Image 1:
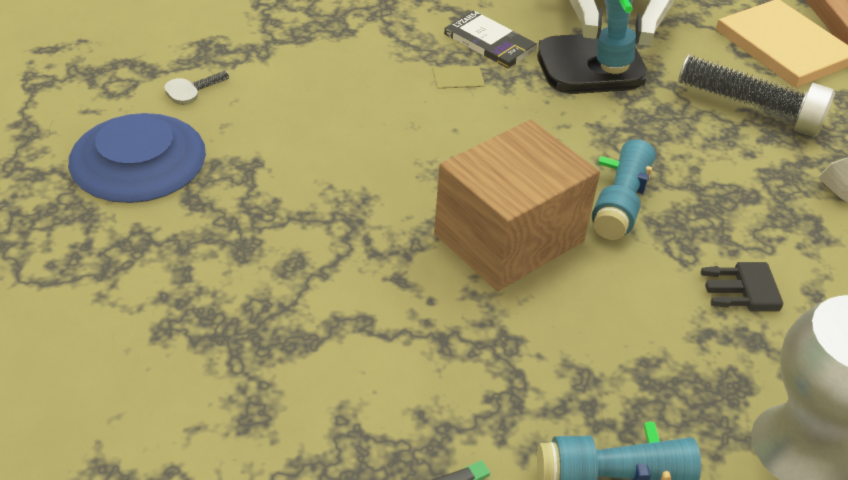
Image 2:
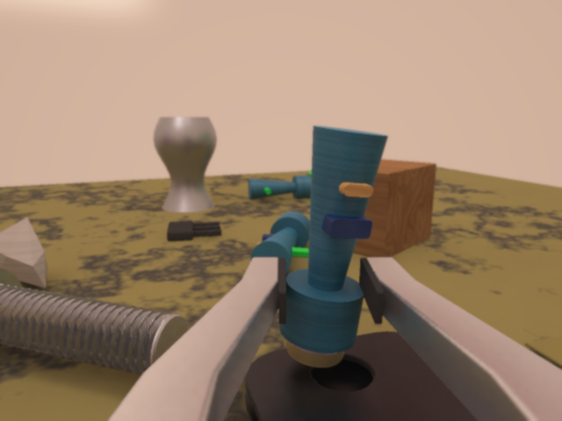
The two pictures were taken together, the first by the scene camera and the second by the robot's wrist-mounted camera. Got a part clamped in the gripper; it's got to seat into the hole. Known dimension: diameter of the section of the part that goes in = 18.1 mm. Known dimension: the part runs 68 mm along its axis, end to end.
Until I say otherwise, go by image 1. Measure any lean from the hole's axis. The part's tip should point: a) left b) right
a
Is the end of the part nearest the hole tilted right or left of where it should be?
right
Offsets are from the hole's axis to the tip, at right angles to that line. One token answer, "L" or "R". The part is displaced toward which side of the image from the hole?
R
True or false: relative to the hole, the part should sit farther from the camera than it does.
True
